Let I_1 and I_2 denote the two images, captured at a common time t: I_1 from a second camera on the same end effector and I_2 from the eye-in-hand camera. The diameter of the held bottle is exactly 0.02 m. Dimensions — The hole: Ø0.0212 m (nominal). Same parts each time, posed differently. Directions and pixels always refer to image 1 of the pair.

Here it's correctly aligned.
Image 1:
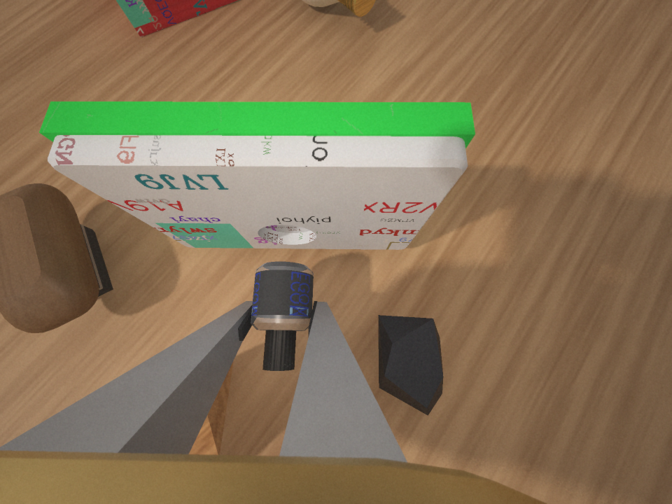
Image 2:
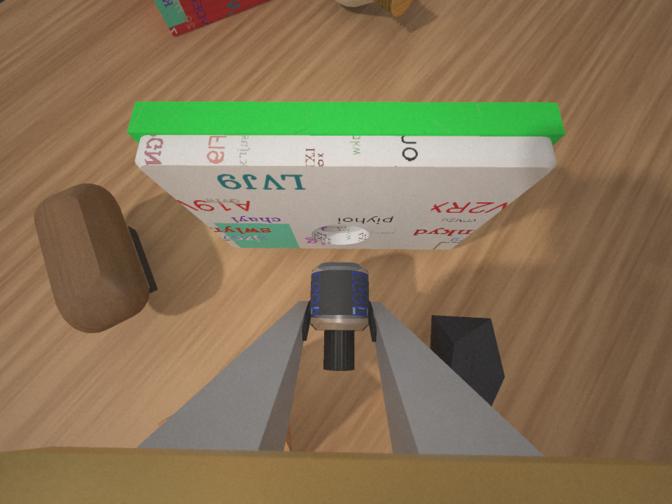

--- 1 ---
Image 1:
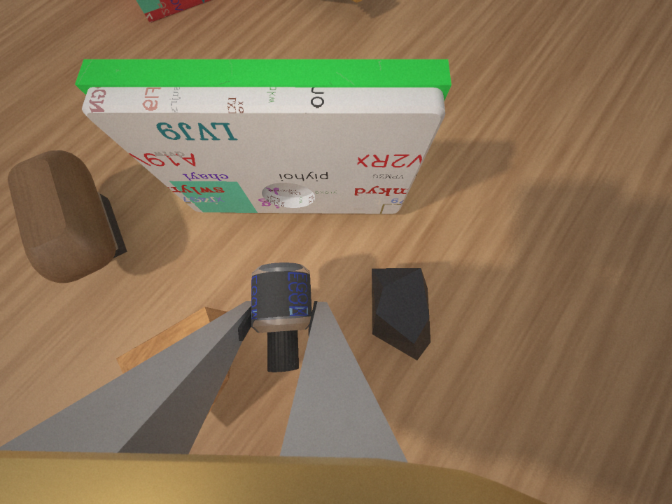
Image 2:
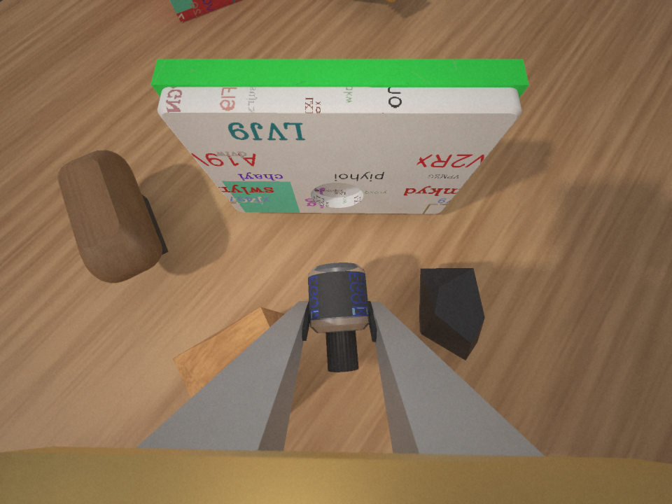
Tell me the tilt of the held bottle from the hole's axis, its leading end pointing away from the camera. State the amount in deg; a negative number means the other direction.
-0.9
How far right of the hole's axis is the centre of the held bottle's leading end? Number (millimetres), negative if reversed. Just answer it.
-1.0
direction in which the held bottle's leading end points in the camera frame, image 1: [-0.07, -0.96, 0.25]
